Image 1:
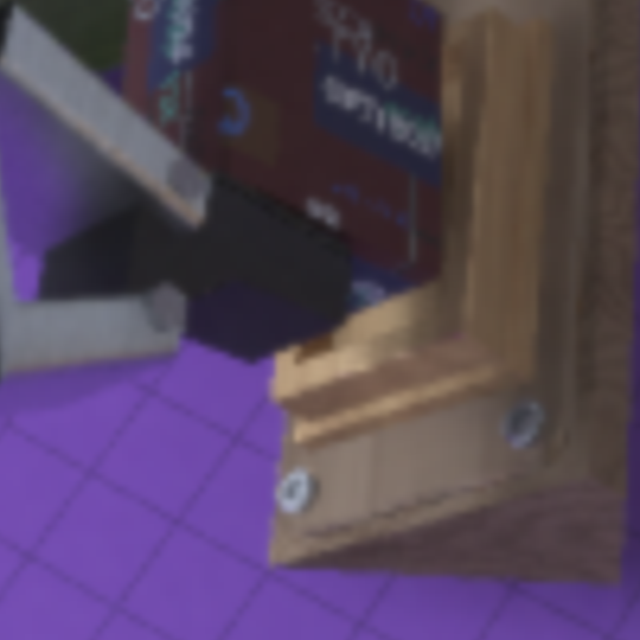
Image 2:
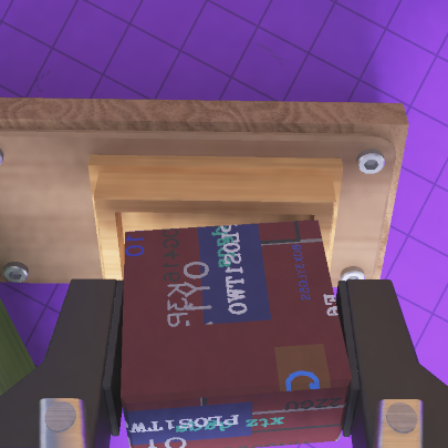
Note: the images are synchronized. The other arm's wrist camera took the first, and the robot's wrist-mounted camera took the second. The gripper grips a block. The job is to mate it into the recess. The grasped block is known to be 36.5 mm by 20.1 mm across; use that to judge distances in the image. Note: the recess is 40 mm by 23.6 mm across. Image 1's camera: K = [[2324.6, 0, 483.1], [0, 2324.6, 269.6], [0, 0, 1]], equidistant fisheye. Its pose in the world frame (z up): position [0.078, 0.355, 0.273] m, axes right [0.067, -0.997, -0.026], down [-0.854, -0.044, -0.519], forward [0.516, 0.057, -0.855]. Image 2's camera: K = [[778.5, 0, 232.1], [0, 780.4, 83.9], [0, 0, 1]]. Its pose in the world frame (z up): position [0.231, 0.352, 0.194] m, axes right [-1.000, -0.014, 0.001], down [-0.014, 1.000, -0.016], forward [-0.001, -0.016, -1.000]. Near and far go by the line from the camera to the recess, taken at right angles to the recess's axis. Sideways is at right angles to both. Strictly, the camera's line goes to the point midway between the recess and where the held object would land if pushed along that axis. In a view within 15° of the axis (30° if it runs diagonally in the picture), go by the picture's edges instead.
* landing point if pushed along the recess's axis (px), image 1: (419, 195)
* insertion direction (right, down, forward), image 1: [0.63, 0.44, 0.65]
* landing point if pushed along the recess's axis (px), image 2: (222, 232)
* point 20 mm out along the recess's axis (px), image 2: (212, 335)
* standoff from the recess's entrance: 6.3 mm
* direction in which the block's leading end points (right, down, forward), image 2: [-0.08, -0.64, 0.76]
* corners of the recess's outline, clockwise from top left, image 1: (327, 99), (466, 39), (441, 313), (294, 364)
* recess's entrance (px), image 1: (381, 200)
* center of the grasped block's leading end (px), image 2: (222, 255)
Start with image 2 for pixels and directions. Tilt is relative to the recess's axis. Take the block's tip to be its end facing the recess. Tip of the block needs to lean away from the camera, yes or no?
Yes
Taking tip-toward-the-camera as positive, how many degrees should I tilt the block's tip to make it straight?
-3.8 degrees
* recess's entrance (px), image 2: (214, 253)
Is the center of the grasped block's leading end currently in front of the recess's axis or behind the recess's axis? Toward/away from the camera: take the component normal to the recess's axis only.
in front
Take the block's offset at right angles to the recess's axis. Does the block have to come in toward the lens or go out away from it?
out
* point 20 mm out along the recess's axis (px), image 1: (272, 123)
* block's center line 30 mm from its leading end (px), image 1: (200, 75)
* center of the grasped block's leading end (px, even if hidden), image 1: (386, 171)
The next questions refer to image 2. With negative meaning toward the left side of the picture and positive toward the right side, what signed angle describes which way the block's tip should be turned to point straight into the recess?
+5.4°
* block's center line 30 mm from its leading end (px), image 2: (235, 400)
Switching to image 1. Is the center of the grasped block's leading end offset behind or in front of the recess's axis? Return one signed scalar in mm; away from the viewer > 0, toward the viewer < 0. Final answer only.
-5.9
